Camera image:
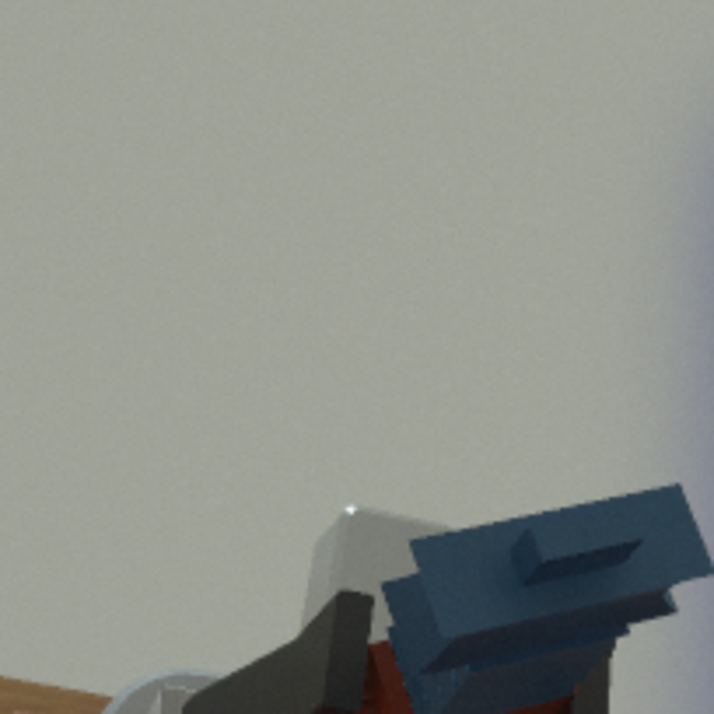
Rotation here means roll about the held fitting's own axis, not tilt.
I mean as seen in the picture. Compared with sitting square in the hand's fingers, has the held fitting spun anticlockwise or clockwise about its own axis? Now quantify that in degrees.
anticlockwise, 25°

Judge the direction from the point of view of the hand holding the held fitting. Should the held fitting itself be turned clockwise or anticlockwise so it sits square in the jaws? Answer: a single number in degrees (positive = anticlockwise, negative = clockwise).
25
